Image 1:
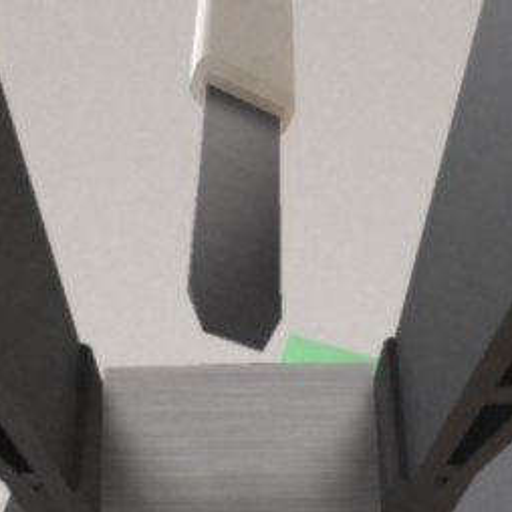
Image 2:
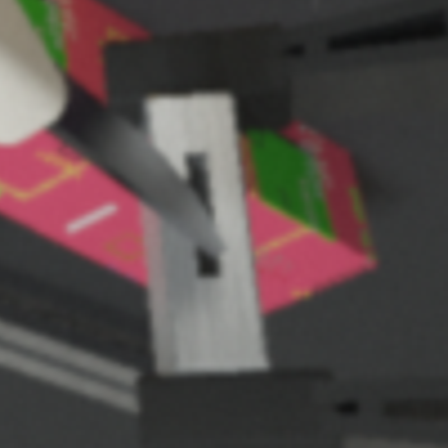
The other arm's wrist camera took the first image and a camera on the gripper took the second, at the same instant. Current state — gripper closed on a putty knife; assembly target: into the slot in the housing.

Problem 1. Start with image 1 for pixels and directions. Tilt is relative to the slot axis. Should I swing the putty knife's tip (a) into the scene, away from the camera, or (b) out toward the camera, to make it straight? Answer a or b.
a

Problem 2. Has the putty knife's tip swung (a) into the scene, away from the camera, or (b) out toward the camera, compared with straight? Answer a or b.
b

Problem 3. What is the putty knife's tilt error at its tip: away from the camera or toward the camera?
The tip is off by 20° toward the camera.

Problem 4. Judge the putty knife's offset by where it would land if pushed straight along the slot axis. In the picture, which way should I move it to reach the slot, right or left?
right

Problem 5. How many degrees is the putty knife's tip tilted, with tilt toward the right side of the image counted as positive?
-2°

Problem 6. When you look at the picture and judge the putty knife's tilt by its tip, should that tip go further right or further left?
The tip should go further right.
